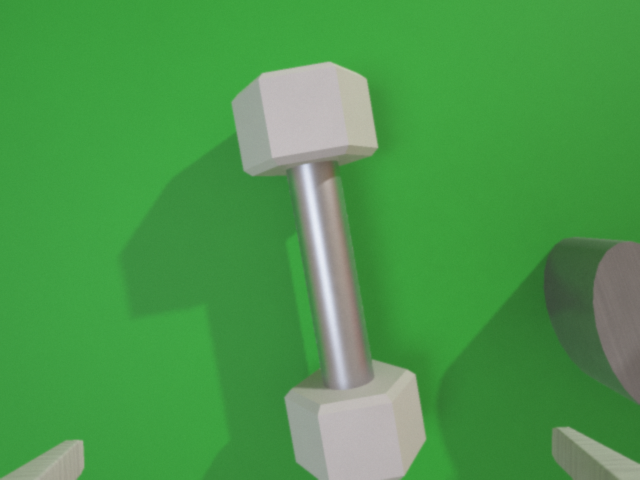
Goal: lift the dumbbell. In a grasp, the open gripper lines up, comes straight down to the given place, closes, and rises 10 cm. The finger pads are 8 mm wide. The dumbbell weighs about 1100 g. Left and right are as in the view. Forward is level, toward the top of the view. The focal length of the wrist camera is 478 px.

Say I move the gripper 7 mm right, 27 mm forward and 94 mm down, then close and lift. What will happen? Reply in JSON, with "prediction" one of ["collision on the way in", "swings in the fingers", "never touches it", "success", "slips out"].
{"prediction": "never touches it"}

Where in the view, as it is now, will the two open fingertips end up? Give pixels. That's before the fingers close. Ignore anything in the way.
(206, 282) and (460, 276)

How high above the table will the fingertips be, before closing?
44 mm

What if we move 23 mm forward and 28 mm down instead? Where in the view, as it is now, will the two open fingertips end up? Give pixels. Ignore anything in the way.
(129, 325) and (505, 316)

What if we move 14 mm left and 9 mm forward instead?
(18, 414) and (490, 402)

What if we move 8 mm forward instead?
(82, 419) and (553, 407)

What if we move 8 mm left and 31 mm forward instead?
(45, 320) and (521, 309)
